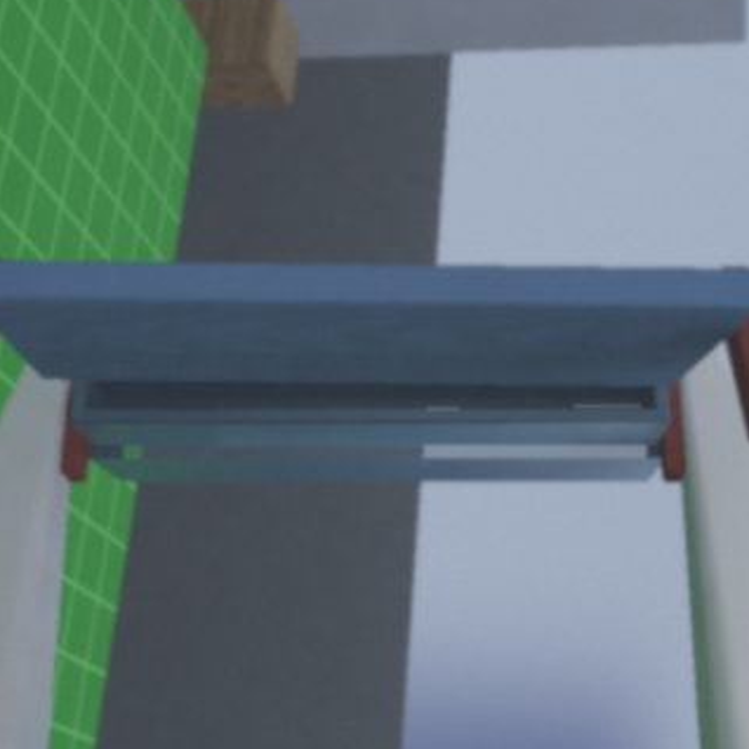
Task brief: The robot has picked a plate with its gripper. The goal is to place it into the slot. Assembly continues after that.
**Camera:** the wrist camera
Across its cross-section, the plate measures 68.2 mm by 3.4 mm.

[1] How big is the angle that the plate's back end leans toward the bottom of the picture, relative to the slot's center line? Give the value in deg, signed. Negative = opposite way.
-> +1
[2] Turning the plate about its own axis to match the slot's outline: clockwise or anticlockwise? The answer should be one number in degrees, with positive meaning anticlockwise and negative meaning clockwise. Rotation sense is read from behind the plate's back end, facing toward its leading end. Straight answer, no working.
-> 0
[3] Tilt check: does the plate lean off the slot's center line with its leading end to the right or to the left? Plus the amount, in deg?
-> Left, 4°
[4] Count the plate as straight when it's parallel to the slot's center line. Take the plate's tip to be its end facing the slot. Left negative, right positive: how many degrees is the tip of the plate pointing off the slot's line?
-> -4°
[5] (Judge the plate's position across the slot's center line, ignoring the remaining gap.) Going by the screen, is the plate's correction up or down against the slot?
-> The correction is up on the screen.
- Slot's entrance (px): x=366, y=391
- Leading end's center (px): x=359, y=367
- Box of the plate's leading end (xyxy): [43, 348, 672, 386]
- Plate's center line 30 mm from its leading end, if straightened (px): x=337, y=298
